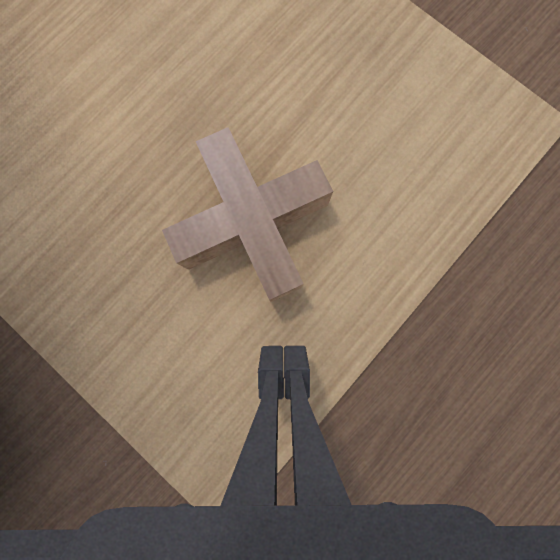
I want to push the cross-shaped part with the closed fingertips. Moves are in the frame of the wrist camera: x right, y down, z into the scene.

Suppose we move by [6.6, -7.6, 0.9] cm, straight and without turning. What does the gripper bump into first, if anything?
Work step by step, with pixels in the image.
Path of the gripper's tip: [283, 359] to [427, 189]
Height above the table: 1.2 cm to 1.2 cm
Nothing is in the way.
Answer: Nothing
